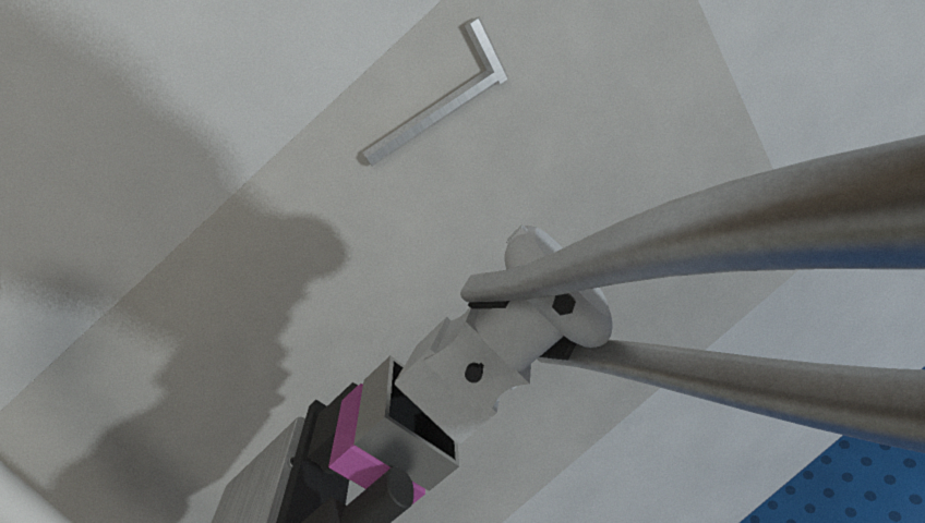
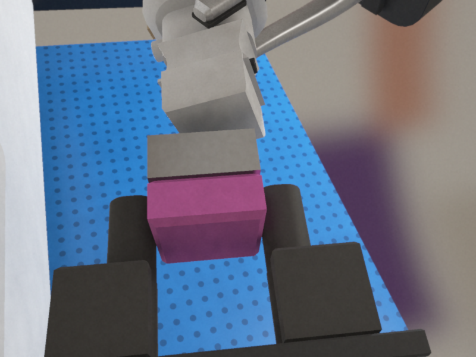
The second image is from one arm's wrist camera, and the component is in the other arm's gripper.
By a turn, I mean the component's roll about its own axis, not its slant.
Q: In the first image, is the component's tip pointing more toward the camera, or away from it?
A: away
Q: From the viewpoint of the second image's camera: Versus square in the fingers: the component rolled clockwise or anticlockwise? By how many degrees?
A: 17.0 degrees anticlockwise
